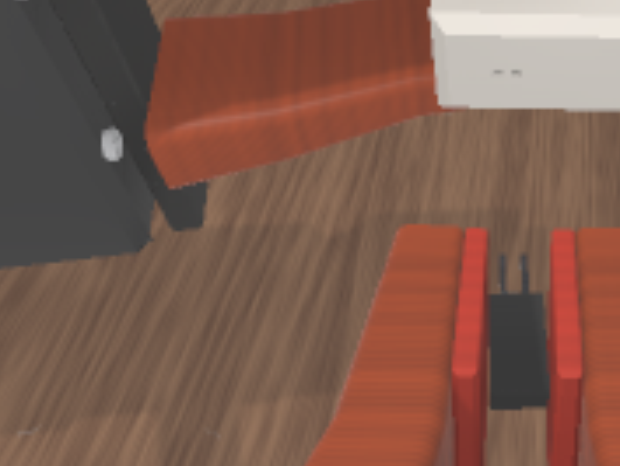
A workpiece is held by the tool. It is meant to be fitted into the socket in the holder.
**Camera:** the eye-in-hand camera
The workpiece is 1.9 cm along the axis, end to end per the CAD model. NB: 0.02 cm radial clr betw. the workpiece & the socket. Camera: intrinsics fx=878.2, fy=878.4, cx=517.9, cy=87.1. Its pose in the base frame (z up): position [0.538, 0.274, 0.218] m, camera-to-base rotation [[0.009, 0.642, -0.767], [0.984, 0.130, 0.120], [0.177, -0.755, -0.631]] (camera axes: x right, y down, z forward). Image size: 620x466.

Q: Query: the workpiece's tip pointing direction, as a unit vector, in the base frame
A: [-1.00, -0.04, 0.02]

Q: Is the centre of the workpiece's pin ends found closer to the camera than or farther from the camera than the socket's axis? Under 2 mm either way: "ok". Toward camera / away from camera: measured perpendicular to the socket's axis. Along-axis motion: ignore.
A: ok

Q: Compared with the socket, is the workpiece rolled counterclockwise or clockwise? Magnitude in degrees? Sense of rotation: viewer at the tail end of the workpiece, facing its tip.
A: Can't tell exactly from this view: somewhere between 42 degrees clockwise and 10 degrees counterclockwise. I'd look again from closer, or from another side.

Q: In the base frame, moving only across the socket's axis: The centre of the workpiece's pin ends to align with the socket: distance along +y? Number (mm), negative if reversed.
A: -1

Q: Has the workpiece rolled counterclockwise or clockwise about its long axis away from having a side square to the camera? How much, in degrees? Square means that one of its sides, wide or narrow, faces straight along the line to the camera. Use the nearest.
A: Hard to tell from this view: somewhere between 47 degrees clockwise and 5 degrees counterclockwise. A closer look or another angle would help.

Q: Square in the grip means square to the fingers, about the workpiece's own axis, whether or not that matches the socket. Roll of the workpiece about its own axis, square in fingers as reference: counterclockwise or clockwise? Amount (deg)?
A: Can't tell exactly from this view: somewhere between 22 degrees clockwise and 30 degrees counterclockwise. I'd look again from closer, or from another side.

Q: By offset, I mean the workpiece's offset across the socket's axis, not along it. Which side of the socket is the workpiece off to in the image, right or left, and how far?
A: Right, 1 mm

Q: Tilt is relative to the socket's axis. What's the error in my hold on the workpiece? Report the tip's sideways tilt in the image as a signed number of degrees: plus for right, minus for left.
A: -4°

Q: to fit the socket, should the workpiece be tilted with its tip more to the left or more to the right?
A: right

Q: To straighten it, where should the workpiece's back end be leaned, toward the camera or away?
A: It should be leaned away from the camera.

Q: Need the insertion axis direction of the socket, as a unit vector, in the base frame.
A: [-0.99, 0.00, 0.15]

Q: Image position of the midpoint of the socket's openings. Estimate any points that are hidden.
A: (507, 73)

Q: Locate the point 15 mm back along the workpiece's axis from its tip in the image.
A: (518, 370)

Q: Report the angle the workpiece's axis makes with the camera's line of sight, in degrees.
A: 52 degrees

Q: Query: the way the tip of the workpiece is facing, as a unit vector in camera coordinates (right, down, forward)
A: [-0.05, -0.66, 0.75]

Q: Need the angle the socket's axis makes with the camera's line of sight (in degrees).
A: 48 degrees

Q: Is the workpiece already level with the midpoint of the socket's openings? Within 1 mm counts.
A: No

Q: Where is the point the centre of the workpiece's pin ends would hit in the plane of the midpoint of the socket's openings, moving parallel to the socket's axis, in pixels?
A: (517, 74)
